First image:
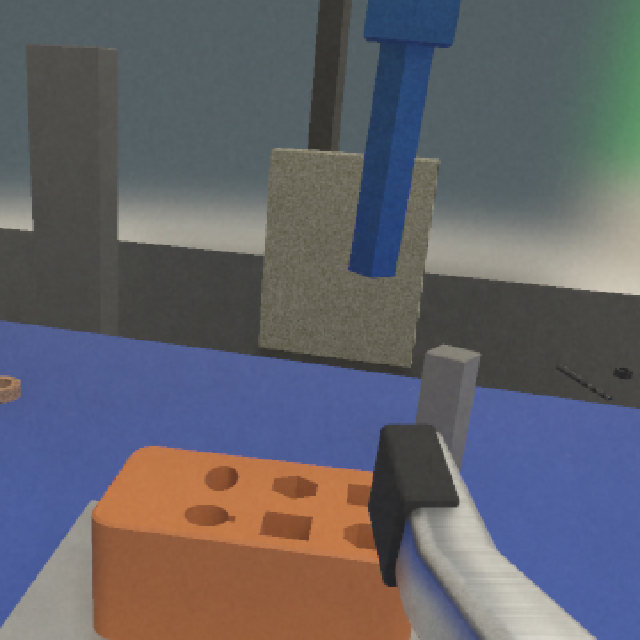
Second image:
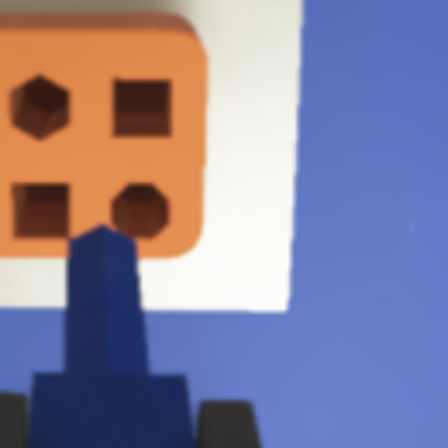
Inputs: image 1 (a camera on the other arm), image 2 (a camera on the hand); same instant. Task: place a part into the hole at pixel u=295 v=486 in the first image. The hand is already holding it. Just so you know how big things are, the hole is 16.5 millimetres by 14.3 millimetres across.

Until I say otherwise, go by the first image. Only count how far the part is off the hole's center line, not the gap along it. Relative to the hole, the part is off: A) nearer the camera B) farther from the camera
A

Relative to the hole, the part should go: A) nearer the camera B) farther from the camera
B

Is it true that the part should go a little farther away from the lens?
Yes

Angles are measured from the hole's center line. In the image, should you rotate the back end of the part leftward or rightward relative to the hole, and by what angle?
Leftward, 2.0°

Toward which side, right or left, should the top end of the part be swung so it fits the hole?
left

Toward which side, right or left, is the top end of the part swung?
right

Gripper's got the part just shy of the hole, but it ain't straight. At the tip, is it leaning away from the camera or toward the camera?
Away

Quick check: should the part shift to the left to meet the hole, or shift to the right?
It should shift to the left.

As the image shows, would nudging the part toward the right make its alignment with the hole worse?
Yes

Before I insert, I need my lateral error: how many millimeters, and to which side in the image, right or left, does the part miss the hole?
16 mm, right
